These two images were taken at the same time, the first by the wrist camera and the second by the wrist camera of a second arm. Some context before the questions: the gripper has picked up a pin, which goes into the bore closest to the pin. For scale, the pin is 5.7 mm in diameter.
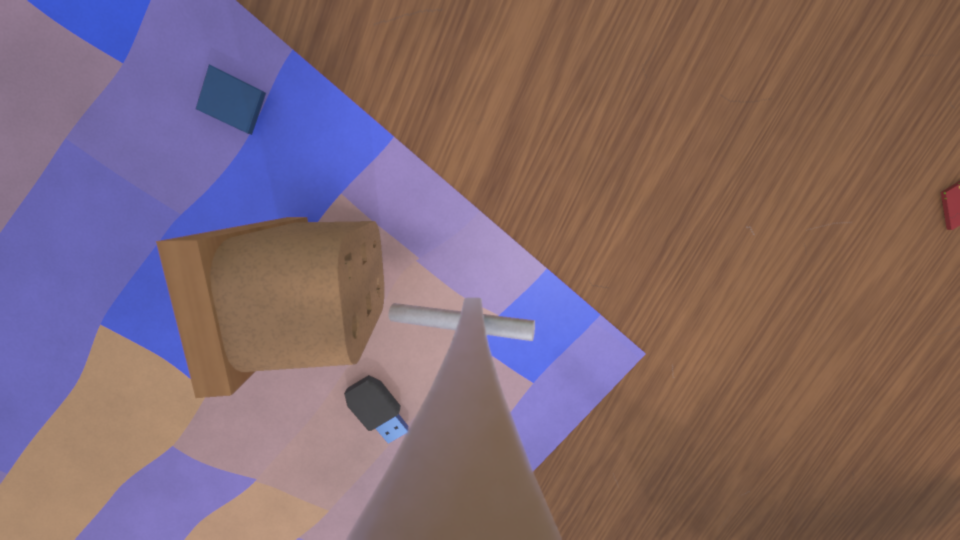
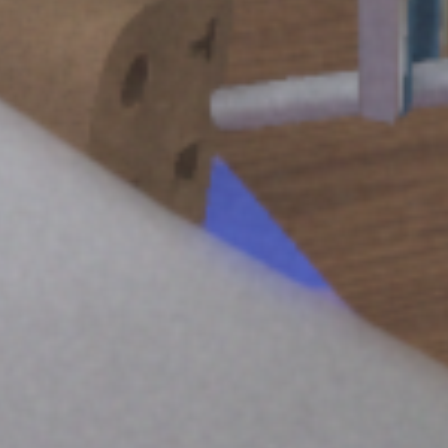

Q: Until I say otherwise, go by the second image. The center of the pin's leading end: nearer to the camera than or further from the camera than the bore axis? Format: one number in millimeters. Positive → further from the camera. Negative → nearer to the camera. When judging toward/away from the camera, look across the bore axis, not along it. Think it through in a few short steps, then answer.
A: The second image: tip at (221,109), bore at (137,83)
The first image: tip at (393,312), bore at (355,325)
Let g be the gap along the axis, d the offset away from the second image's camera, and s the offset downward in the second image
s ≈ -0.1 mm
In the second image it looks 11.7 mm out along the axis: 0.91 g + 0.42 d = 11.7
In the first image it looks -3.4 mm across the axis (down is positive): -1.0 d + 0.04 s = -3.4
Solving: g = 11.3 mm, d = 3.4 mm
Answer: 3.4
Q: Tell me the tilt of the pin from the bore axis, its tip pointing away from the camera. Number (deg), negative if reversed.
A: 12
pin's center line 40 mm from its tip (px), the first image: (522,329)
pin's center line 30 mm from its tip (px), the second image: (433,83)
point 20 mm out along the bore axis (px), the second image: (272,126)
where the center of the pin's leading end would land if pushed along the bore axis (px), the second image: (147,85)
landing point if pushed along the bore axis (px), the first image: (355,314)
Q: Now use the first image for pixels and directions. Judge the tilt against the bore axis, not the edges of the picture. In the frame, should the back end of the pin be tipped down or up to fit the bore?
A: up
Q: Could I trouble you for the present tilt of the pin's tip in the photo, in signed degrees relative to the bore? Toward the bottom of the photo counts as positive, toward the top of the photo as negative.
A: -10°
